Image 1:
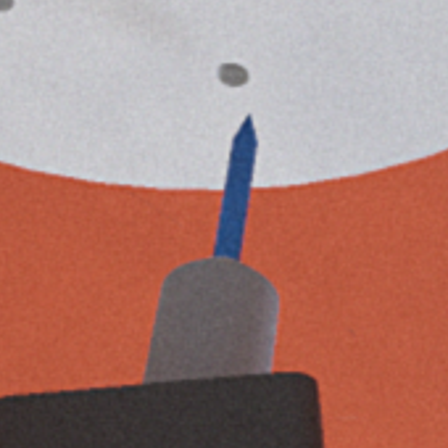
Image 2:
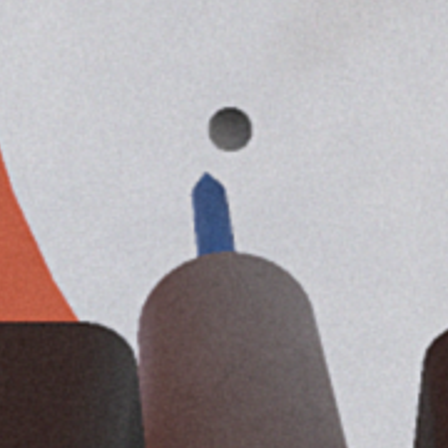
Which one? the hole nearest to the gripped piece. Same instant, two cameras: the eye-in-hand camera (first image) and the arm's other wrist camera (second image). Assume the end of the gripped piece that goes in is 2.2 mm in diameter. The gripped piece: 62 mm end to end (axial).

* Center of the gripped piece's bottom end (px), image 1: (249, 115)
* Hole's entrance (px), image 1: (232, 75)
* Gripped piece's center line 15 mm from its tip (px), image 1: (228, 243)
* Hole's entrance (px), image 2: (230, 129)
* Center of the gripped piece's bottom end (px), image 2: (206, 174)
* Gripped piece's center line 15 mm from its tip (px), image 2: (220, 282)
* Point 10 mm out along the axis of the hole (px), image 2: (225, 182)
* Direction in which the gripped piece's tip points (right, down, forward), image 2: [-0.10, -0.61, 0.78]
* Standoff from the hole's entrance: 3.3 mm
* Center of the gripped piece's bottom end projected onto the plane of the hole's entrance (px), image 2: (208, 157)
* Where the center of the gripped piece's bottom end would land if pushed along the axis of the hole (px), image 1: (255, 87)

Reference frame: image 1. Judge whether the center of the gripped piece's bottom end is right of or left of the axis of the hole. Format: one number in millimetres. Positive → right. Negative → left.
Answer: 2.1

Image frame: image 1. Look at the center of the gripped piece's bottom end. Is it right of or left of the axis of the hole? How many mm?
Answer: 2.1 mm right

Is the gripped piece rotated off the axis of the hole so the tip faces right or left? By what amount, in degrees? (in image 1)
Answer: 2° left

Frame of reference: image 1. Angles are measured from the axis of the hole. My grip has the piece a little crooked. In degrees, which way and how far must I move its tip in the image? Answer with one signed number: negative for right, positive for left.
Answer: -2°

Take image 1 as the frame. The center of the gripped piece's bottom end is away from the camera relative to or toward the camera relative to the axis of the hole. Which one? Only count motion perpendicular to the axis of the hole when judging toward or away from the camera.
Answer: Away

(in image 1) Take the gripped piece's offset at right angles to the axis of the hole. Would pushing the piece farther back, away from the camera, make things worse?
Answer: Yes

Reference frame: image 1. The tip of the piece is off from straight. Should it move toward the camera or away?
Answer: toward

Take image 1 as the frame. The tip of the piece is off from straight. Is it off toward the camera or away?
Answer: away
